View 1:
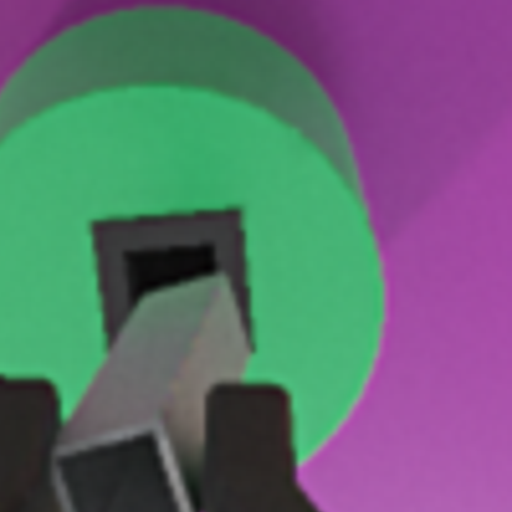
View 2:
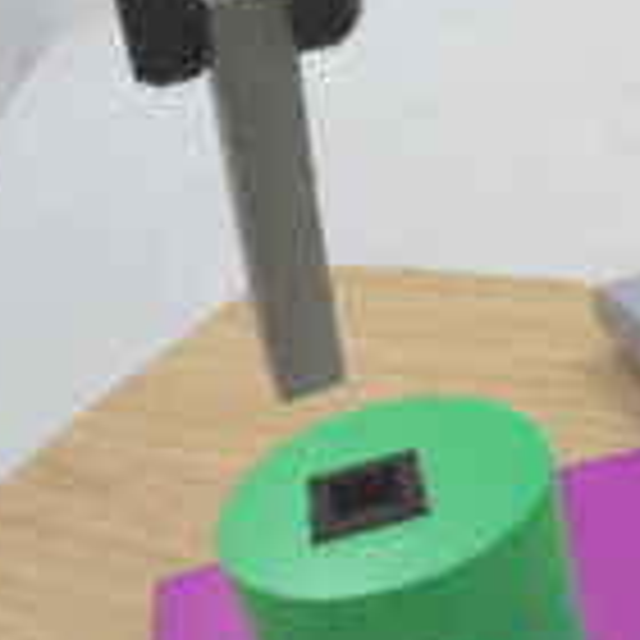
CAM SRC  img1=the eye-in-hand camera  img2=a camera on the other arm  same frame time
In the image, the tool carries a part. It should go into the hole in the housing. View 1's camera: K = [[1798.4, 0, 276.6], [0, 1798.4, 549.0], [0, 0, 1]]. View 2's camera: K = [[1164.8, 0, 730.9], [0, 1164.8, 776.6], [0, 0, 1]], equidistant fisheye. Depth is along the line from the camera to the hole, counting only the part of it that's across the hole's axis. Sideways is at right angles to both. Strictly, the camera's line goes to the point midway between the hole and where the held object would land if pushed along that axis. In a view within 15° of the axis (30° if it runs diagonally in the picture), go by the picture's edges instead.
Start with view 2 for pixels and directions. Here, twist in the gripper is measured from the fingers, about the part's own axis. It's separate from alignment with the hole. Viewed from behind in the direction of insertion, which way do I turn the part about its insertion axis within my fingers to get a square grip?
Clockwise
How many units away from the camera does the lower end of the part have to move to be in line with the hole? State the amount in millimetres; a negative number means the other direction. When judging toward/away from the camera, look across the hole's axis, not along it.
4.0
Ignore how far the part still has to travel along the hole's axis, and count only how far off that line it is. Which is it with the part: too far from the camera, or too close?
Too close to the camera, 4.0 mm.
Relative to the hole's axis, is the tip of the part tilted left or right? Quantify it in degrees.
left, 4°
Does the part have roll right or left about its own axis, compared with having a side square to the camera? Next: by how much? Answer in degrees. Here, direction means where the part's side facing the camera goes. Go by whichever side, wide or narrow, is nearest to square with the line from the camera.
Can't tell exactly from this view: probably between 15° left and 16° right. A closer look or another angle would help.
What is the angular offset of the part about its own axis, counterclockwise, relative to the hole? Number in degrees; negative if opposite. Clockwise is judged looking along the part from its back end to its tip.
13
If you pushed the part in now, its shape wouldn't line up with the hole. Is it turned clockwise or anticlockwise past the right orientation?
It's turned anticlockwise past it.
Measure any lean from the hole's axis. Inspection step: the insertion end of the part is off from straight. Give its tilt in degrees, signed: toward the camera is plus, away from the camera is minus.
-9°
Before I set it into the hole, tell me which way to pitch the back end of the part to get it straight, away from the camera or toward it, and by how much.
Away from the camera by 9°
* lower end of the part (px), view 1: (196, 327)
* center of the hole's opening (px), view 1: (173, 290)
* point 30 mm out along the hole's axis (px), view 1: (169, 385)
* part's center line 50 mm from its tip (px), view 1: (136, 459)
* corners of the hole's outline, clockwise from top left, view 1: (123, 251), (214, 243), (222, 328), (133, 336)
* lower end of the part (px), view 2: (305, 375)
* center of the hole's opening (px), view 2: (364, 490)
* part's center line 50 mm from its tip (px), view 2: (250, 51)
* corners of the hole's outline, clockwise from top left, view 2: (328, 482), (395, 463), (402, 500), (332, 519)
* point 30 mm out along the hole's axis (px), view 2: (317, 323)
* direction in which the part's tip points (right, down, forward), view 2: [-0.08, 0.56, 0.82]
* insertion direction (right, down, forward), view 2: [0.05, 0.66, 0.75]
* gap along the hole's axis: 24.4 mm
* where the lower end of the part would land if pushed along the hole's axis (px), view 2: (345, 510)
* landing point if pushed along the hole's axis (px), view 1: (196, 254)
